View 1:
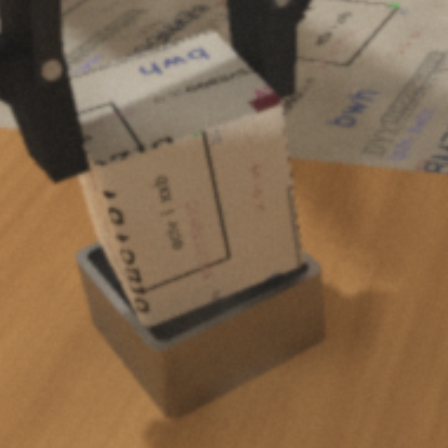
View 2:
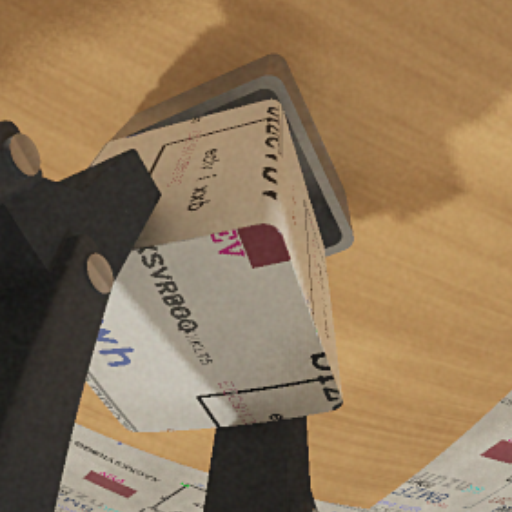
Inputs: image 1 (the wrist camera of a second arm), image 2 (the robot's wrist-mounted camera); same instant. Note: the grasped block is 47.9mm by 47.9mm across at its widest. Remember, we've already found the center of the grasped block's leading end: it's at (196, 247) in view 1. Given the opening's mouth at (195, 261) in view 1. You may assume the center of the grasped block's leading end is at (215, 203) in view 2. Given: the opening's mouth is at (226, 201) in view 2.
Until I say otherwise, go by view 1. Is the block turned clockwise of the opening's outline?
Yes.
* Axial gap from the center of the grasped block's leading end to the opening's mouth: 3 mm
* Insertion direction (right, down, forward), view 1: [0.06, 0.81, 0.58]
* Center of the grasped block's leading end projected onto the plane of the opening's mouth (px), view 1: (198, 255)
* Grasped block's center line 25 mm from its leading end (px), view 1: (180, 177)
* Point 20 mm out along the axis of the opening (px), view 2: (215, 242)
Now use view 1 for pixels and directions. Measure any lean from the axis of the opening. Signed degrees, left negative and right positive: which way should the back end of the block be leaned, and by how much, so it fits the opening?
+3°
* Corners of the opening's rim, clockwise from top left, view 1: (83, 253), (225, 193), (313, 268), (160, 344)
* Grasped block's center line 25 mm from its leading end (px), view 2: (203, 262)
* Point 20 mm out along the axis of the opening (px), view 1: (186, 204)
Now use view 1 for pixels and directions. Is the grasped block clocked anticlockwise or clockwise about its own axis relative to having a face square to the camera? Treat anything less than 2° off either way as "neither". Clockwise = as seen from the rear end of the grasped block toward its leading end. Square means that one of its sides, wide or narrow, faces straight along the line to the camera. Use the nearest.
Anticlockwise
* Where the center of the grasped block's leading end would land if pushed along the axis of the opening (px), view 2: (217, 198)
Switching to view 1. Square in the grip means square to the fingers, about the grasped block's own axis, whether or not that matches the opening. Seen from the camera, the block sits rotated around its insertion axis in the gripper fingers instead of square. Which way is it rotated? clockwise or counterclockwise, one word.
clockwise
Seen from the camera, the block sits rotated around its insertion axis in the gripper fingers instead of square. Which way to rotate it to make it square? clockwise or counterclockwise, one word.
counterclockwise
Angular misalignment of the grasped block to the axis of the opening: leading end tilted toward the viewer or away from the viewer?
Away
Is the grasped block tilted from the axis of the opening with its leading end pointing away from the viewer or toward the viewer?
Away
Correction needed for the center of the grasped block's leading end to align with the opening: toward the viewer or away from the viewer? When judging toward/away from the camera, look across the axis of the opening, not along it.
Toward
